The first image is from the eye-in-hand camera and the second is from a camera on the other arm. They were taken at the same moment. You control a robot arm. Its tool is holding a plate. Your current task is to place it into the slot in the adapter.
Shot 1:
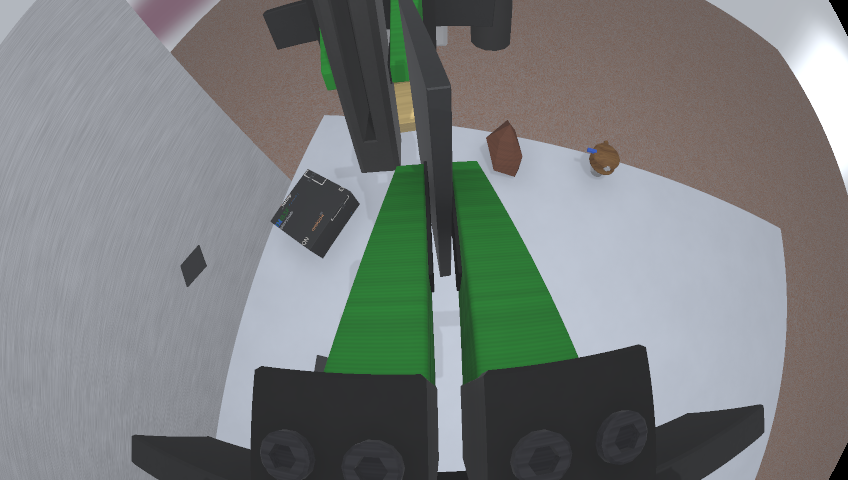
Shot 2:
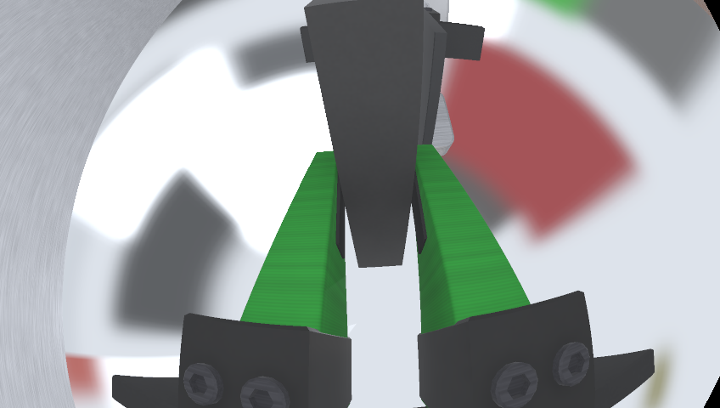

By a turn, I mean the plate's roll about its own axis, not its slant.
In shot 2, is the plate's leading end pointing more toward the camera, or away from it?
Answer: toward
